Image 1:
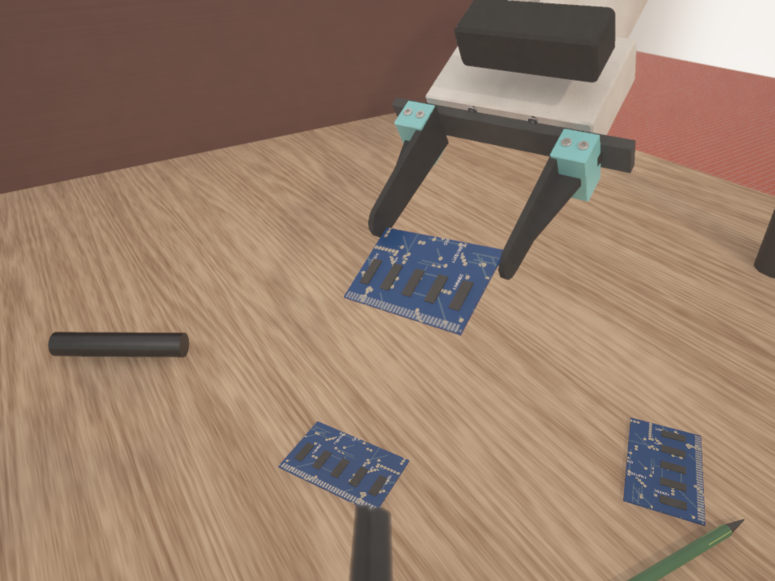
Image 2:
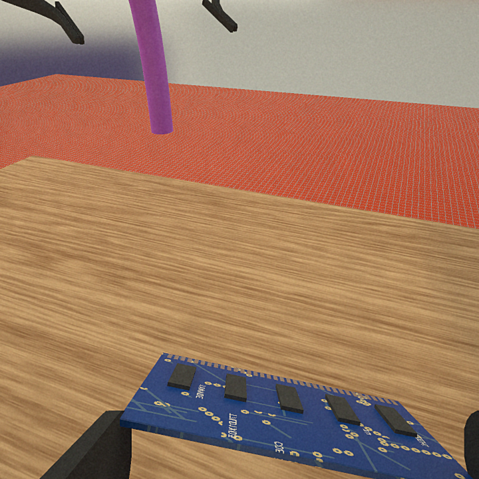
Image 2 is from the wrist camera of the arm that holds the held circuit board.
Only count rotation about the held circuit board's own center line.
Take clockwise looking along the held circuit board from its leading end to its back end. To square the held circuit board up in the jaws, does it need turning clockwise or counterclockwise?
clockwise
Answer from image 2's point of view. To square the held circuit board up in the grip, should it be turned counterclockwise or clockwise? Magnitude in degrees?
12° counterclockwise
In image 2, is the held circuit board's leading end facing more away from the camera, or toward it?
away
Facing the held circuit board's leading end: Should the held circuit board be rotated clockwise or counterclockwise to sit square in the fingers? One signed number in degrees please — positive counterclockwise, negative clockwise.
-12
